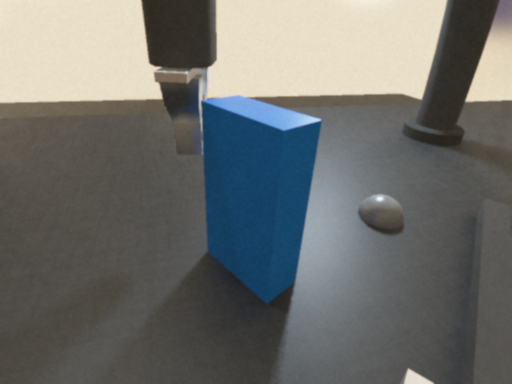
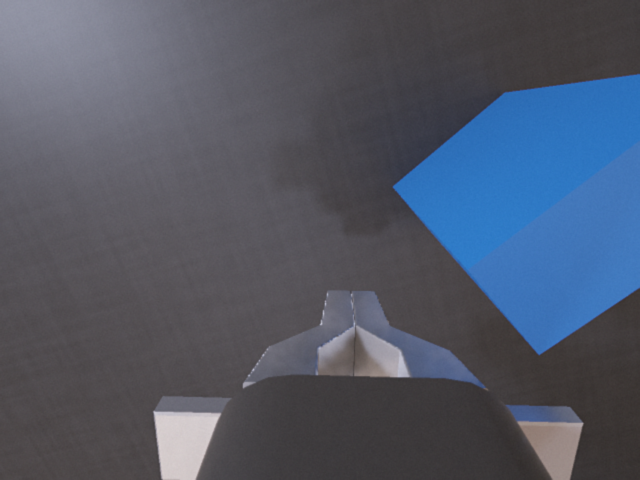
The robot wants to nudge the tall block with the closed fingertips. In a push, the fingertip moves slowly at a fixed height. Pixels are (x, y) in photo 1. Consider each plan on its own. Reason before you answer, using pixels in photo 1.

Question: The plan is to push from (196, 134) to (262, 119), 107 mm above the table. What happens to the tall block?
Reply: Center of mass: (252, 199)
The push is 107 mm up, and the edge of the base is 14 mm past the center of mass.
Tipping takes table friction over about 0.1, and most tables have more.
Answer: It starts to tip over.

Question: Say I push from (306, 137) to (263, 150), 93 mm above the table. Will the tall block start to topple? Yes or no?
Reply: Center of mass: (252, 199)
The push is 93 mm up, and the edge of the base is 15 mm past the center of mass.
Tipping takes table friction over about 0.2, and most tables have more.
Answer: Yes
